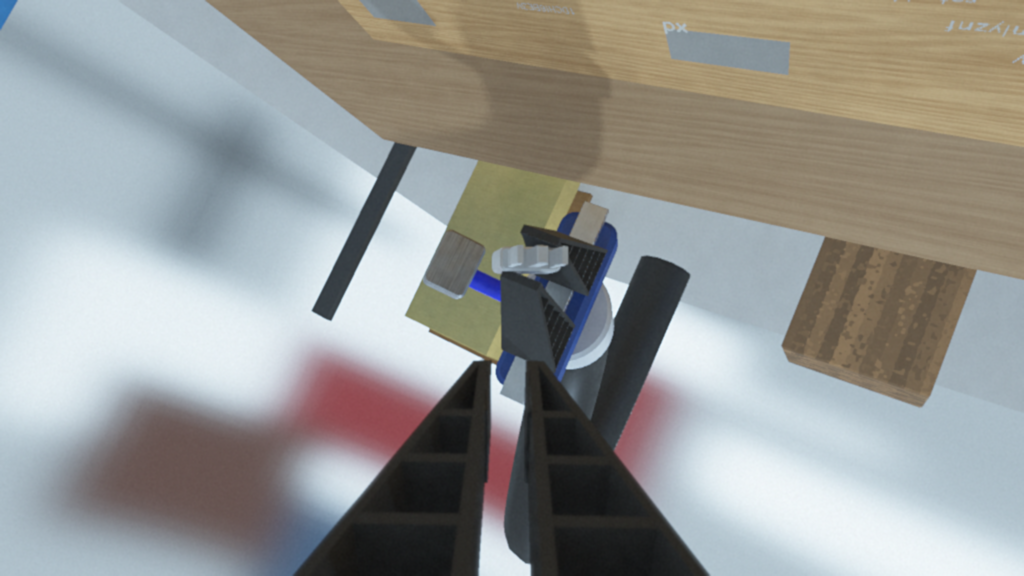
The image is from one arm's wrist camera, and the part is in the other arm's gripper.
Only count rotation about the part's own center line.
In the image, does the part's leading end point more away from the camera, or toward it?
Toward

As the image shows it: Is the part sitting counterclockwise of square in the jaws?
Yes

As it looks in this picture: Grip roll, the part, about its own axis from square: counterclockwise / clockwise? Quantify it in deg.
Counterclockwise, 25°

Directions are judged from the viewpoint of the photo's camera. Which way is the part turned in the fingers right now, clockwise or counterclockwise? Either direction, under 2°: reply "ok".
Counterclockwise

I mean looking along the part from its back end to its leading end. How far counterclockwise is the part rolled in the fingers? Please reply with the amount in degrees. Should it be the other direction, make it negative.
-25
